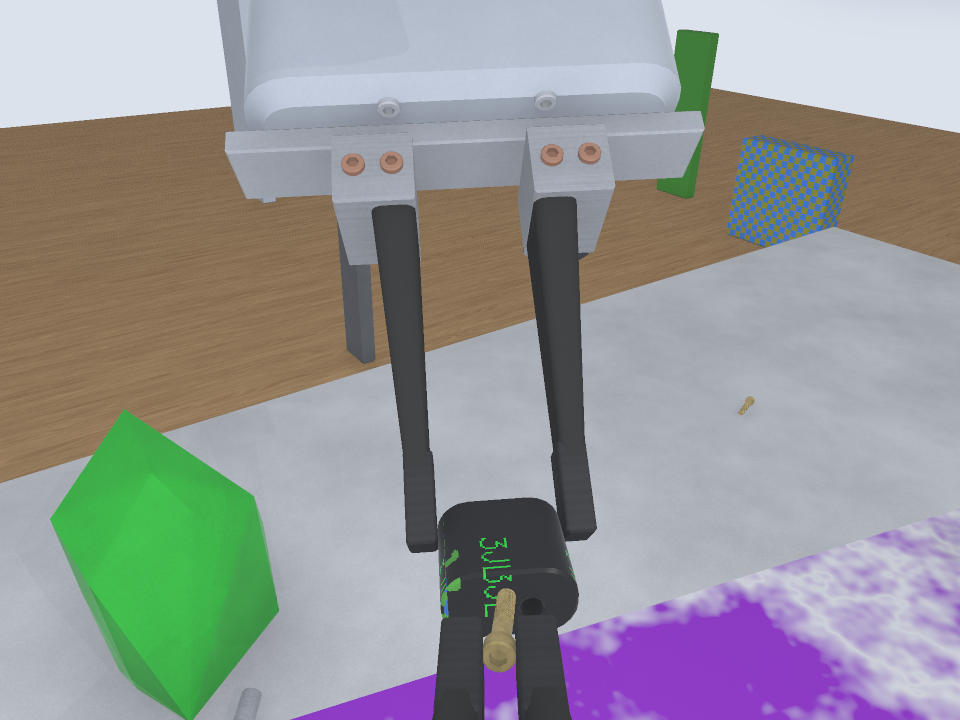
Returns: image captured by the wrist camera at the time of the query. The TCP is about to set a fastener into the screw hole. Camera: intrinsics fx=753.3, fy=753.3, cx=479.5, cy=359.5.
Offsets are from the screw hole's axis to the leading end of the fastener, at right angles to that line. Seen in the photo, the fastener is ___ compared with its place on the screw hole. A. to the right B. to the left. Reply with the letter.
B

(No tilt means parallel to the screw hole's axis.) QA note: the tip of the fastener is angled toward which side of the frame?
Right

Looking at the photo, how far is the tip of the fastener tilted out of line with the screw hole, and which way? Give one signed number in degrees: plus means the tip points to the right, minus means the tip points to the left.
7.6°

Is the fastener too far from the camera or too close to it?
Too close to the camera, by 10.9 mm.

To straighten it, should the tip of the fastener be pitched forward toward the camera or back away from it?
The tip should be pitched forward toward the camera.

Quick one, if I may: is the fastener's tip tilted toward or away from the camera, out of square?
Away

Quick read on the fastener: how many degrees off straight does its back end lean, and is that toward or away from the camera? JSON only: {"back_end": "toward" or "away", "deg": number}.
{"back_end": "toward", "deg": 15.5}
